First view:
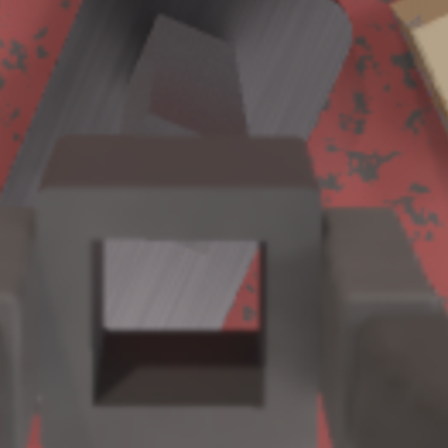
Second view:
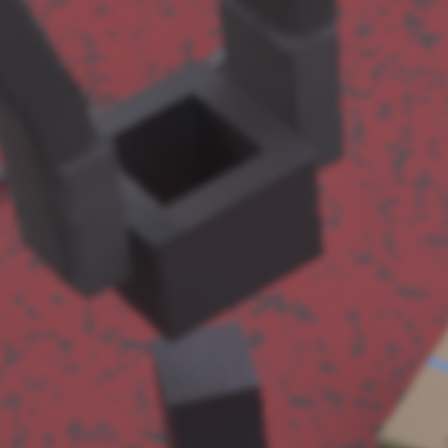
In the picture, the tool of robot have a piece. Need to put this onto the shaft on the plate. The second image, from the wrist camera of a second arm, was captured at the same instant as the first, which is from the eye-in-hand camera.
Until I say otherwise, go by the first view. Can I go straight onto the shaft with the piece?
No. Turn the piece 23.4° clockwise, as seen from its tail end. Then guide it straight on.
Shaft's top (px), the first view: [178, 185]
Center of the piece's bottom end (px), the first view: [181, 255]
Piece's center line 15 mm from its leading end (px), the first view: [178, 318]
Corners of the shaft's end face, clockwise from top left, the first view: [148, 113], [252, 156], [207, 255], [104, 213]
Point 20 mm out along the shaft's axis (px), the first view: [177, 250]
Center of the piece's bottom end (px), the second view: [193, 249]
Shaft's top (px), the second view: [204, 361]
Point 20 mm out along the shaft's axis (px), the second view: [188, 248]
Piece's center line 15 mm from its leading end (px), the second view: [179, 156]
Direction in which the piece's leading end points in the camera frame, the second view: [0.06, 0.60, 0.80]
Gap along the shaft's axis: 20.1 mm
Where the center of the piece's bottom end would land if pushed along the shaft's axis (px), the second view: [208, 362]
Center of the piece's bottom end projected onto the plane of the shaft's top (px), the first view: [181, 189]
